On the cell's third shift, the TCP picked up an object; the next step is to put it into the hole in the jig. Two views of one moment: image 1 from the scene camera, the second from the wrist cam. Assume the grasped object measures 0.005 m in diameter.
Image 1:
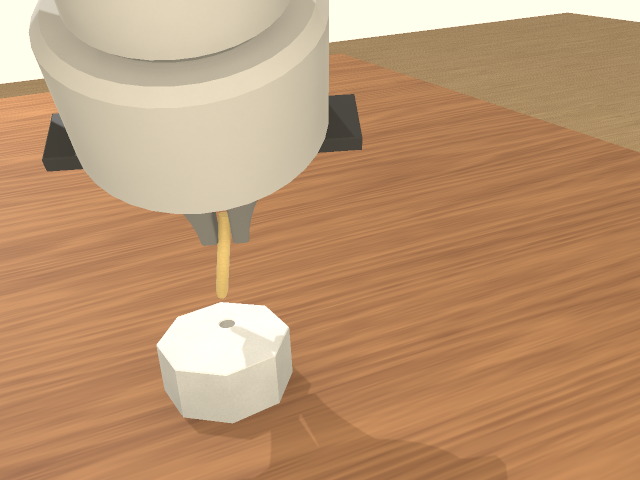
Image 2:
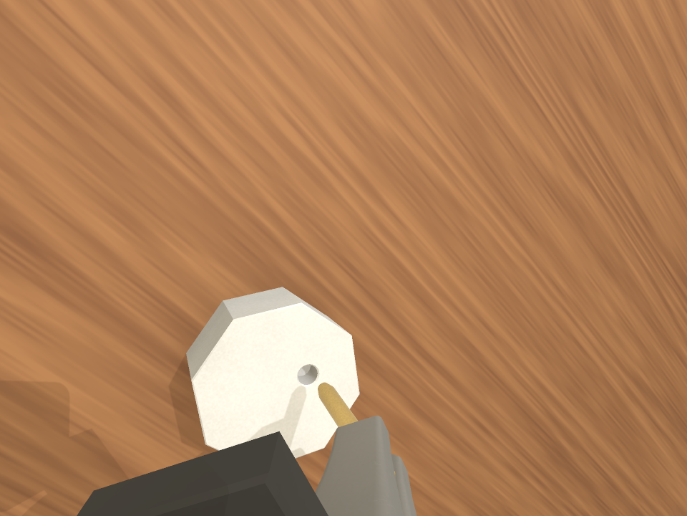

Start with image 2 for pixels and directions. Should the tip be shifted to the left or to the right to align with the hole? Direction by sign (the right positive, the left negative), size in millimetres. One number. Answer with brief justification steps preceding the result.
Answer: Tip at (323, 387), hole at (308, 375)
Gap along the axis ≈ 12.4 mm
Pushed straight in, it lands at (309, 371)
Its miss has a component of 1.8 px to the right
Scale that way ≈ 3.12 px/mm
Offset = 1.8 / 3.12 = 0.6 mm
=> -0.6
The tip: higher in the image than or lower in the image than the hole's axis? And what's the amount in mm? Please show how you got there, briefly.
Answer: Tip at (323, 387), hole at (308, 375)
Gap along the axis ≈ 12.4 mm
Pushed straight in, it lands at (309, 371)
Its miss has a component of 3.9 px toward the top of the picture
Scale that way ≈ 3.06 px/mm
Offset = 3.9 / 3.06 = 1.3 mm
=> 1.3 mm higher
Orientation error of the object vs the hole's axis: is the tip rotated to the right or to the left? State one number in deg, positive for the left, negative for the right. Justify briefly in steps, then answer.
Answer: Tip at (323, 387)
10 mm back along its center line: (336, 407)
If it were straight, that would be at (335, 403)
The difference has a component of 1.3 px to the right
At about 3.57 px/mm, that's 1.3 / 3.57 = 0.4 mm
Its tail end leans asin(0.4 / 10) = 2° that way, so its tip points to the left
=> 2
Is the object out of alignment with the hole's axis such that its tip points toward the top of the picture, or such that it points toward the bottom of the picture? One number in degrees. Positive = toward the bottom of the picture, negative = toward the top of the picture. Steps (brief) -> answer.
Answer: Tip at (323, 387)
10 mm back along its center line: (336, 407)
If it were straight, that would be at (335, 403)
The difference has a component of 5.0 px toward the bottom of the picture
At about 3.51 px/mm, that's 5.0 / 3.51 = 1.4 mm
Its tail end leans asin(1.4 / 10) = 8° that way, so its tip points toward the top of the picture
=> -8
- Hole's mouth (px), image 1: (227, 323)
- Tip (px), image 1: (221, 296)
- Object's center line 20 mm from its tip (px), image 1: (223, 253)
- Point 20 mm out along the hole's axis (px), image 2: (330, 403)
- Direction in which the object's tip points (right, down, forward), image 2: [-0.40, -0.29, 0.87]
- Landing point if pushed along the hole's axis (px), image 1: (225, 321)
